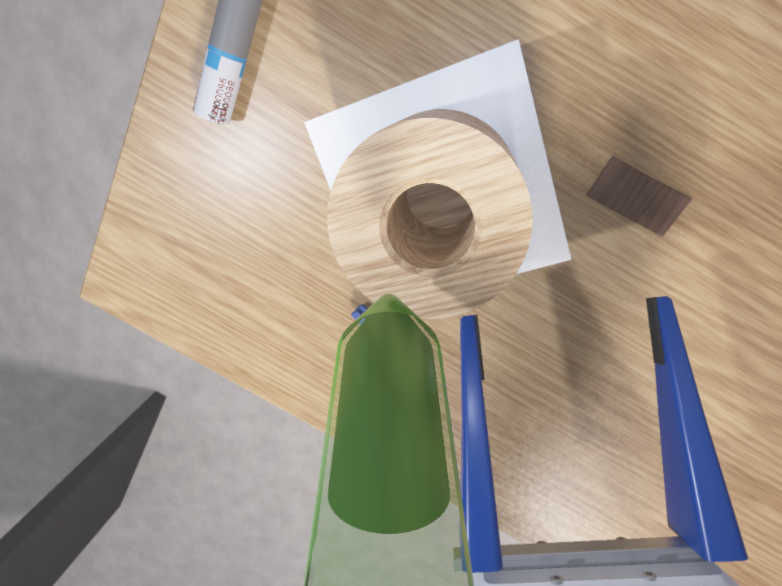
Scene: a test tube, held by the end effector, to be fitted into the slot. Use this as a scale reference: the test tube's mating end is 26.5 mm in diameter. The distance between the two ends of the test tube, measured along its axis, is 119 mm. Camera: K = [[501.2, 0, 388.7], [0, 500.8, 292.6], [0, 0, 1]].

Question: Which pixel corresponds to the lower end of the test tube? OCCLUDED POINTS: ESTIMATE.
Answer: (388, 303)
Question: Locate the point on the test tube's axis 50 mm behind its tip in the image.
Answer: (388, 433)
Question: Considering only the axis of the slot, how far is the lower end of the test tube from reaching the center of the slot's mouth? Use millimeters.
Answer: 18.6 mm
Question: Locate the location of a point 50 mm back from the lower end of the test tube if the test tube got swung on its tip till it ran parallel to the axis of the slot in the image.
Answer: (349, 400)
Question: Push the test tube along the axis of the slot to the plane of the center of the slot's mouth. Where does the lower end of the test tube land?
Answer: (398, 280)
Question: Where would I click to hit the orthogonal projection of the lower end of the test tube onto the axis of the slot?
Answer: (423, 246)
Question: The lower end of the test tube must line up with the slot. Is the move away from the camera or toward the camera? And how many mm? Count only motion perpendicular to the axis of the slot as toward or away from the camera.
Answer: toward, 20.1 mm
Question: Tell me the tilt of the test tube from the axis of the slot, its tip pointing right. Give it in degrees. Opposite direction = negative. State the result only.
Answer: -11.8
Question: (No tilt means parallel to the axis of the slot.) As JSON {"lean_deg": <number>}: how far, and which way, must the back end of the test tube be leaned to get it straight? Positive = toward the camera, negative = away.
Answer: {"lean_deg": 6.1}
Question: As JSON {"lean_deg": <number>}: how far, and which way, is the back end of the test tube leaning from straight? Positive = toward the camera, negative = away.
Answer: {"lean_deg": -6.1}
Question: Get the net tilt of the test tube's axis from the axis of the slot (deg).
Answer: 13.2 deg
